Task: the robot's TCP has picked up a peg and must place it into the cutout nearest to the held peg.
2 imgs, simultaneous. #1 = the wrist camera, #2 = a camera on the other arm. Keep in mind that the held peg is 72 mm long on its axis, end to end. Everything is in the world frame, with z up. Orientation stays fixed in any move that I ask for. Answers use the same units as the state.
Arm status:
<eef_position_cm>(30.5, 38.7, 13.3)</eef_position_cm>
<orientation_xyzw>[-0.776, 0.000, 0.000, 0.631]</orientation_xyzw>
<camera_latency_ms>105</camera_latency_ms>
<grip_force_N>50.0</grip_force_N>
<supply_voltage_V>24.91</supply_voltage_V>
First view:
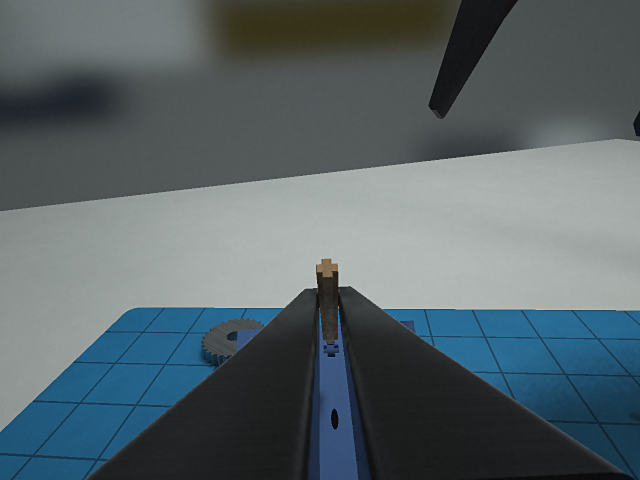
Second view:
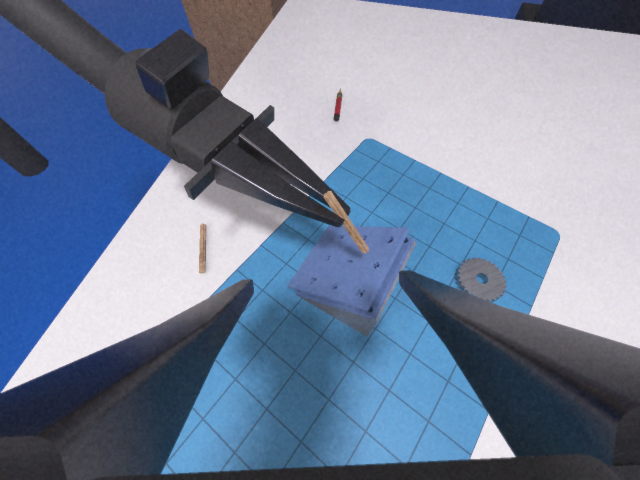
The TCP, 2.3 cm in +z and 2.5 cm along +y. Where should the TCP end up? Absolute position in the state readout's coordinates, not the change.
(30.5, 41.2, 15.6)
